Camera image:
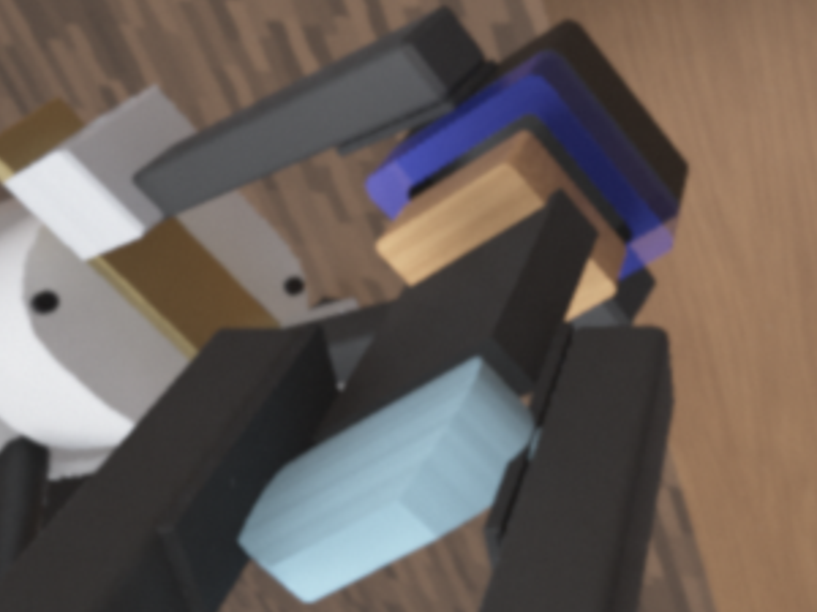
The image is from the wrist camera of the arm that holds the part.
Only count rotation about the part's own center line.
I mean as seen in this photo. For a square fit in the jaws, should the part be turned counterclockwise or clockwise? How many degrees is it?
32° clockwise
